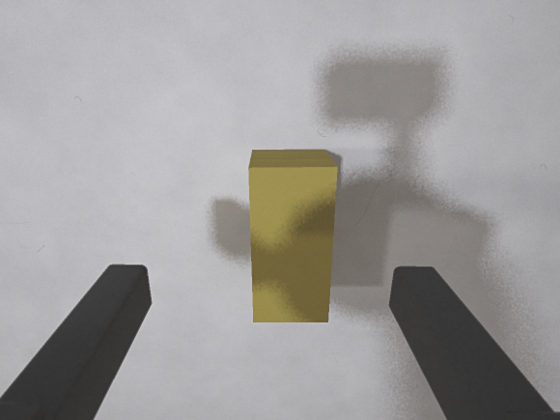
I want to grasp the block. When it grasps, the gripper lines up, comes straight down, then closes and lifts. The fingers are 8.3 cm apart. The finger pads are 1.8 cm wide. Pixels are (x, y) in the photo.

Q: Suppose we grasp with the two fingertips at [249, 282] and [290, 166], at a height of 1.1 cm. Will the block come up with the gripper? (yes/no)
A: no
